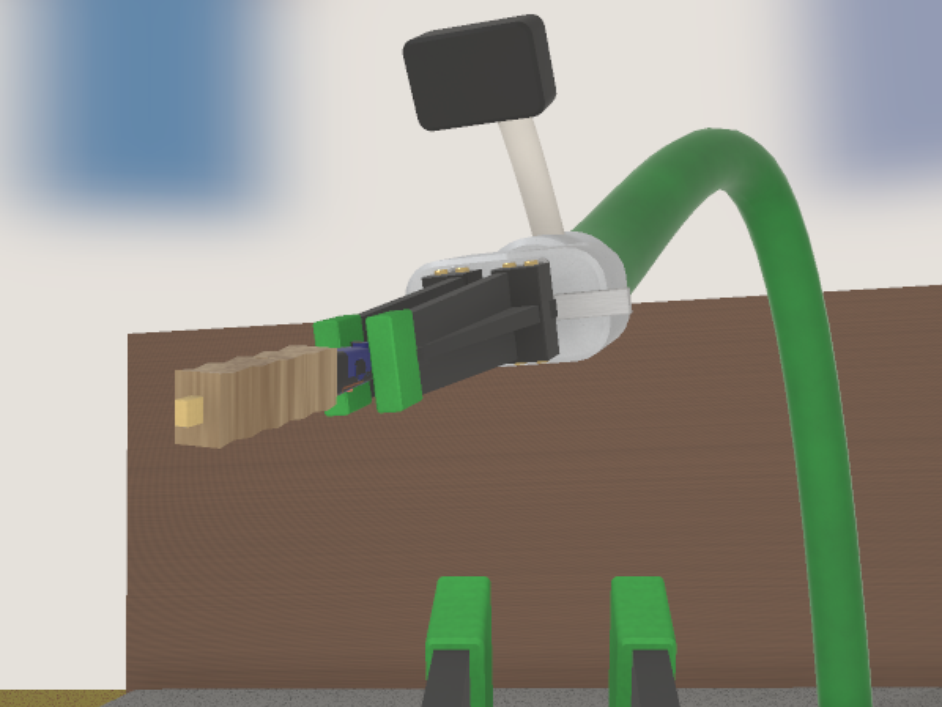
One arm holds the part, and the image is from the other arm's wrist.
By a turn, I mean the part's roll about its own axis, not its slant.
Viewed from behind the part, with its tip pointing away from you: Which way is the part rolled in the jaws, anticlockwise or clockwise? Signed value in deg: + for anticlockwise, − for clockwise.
8
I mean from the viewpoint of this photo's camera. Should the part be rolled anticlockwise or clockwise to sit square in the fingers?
Anticlockwise
